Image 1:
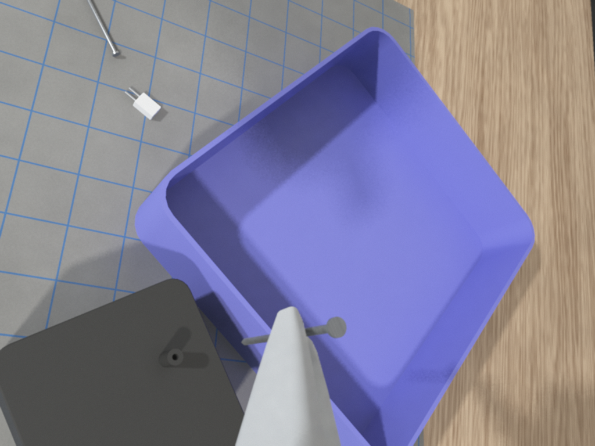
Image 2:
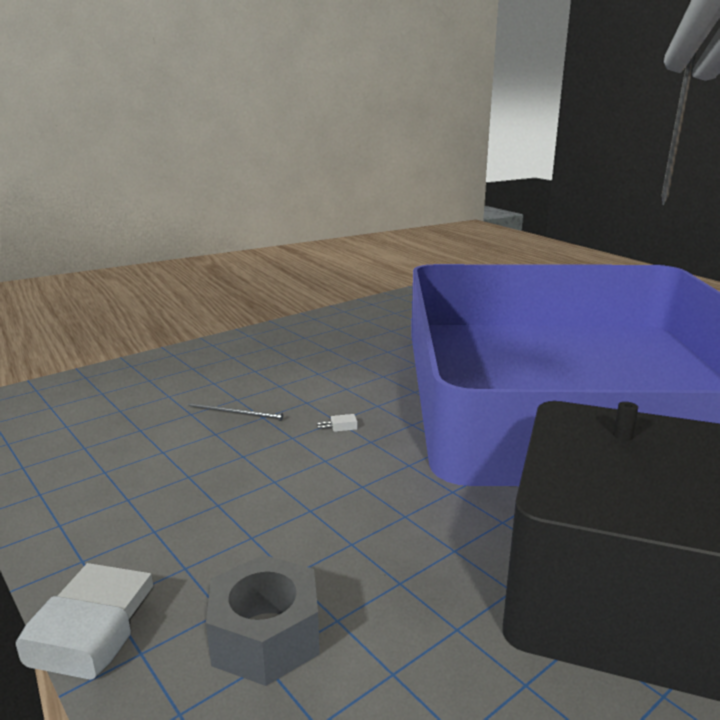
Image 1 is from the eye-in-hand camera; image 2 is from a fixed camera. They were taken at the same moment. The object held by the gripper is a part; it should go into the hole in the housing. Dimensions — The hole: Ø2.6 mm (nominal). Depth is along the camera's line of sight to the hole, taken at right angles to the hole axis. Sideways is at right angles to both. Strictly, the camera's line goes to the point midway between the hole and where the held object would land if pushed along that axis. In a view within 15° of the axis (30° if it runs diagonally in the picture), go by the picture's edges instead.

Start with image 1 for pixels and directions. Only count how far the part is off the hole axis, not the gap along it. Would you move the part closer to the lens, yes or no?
No

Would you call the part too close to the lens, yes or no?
Yes

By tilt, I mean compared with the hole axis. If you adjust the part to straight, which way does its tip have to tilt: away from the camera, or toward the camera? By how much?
Toward the camera, 4 degrees
